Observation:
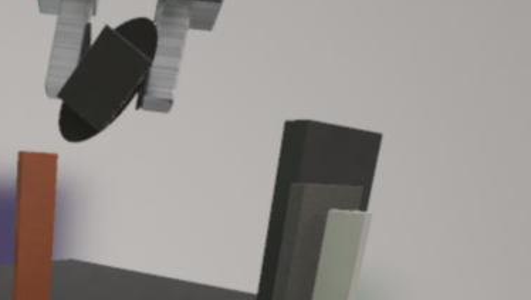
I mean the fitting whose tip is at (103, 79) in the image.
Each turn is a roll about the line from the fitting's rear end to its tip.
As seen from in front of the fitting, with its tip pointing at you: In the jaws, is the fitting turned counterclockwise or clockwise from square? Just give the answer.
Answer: clockwise
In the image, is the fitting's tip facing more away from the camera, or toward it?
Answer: toward
